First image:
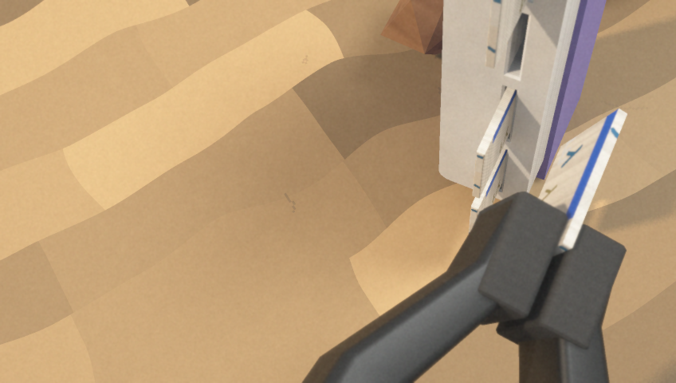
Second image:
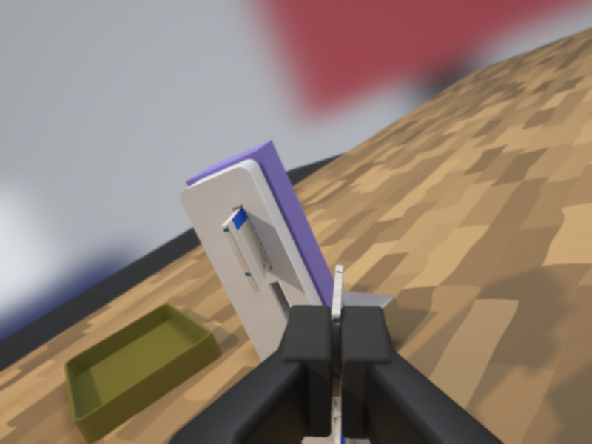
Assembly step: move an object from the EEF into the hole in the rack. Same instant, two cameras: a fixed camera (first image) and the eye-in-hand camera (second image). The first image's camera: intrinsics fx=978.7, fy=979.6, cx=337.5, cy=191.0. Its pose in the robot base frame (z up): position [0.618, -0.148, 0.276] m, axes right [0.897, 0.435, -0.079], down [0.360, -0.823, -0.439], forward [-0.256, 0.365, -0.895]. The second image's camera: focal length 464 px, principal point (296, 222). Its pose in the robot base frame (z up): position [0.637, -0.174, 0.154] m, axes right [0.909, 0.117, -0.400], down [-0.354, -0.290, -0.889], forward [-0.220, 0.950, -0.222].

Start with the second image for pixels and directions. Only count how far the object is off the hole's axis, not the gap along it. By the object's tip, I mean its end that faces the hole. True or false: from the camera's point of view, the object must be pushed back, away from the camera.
True
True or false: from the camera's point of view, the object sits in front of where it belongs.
True
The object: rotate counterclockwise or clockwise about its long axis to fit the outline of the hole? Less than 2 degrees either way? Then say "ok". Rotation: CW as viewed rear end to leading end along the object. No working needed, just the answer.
Counterclockwise
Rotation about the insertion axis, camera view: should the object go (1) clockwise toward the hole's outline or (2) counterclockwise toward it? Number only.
2
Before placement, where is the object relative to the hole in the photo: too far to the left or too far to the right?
It's too far to the right.
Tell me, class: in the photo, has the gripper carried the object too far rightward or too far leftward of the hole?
It has carried it too far rightward.
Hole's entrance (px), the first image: (516, 47)
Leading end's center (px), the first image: (592, 130)
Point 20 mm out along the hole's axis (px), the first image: (483, 116)
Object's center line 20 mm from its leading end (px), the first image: (559, 209)
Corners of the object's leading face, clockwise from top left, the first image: (561, 145), (618, 107), (627, 113), (569, 150)
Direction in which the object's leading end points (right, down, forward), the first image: [0.43, -0.82, 0.37]
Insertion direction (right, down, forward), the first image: [0.43, -0.82, 0.37]
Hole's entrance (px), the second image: (288, 312)
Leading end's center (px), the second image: (339, 300)
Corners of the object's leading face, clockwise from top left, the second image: (336, 265), (342, 265), (342, 333), (336, 333)
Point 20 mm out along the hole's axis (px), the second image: (279, 341)
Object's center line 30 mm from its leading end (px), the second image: (336, 352)
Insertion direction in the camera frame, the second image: [0.12, -0.29, 0.95]
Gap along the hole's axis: 17.4 mm
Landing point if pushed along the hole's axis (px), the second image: (340, 278)
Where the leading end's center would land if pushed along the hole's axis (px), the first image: (619, 66)
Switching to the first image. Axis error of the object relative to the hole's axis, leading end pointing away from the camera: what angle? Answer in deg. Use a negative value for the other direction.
0
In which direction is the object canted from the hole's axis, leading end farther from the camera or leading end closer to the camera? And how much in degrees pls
0 degrees
